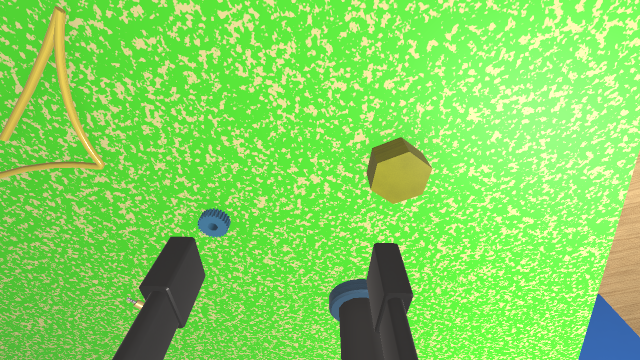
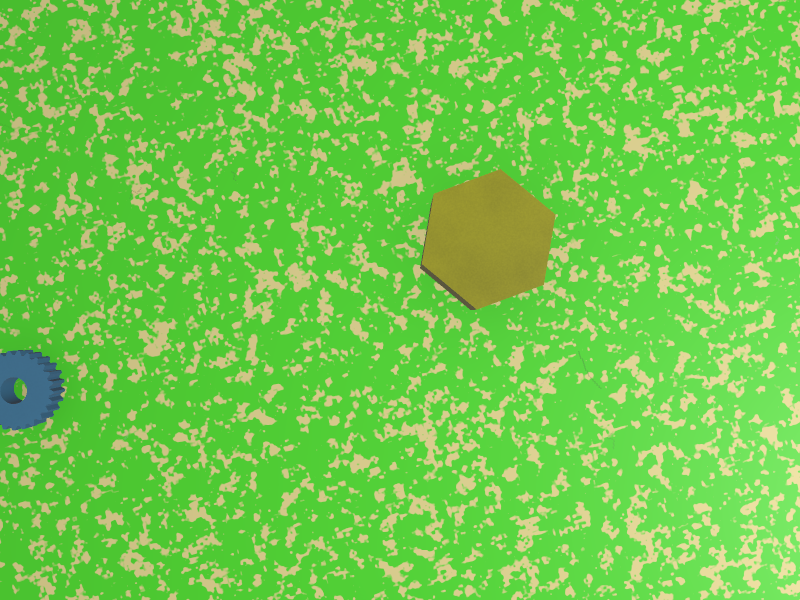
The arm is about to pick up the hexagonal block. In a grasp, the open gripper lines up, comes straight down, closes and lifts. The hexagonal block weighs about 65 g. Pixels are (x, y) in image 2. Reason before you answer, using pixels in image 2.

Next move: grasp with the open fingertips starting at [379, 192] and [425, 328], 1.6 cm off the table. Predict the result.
Way in: clear.
The fingers overlap it by 1.5 cm from their tips.
They only catch its edge, so the first finger pushes it aside.
Answer: A finger catches its edge, and pushes it aside.
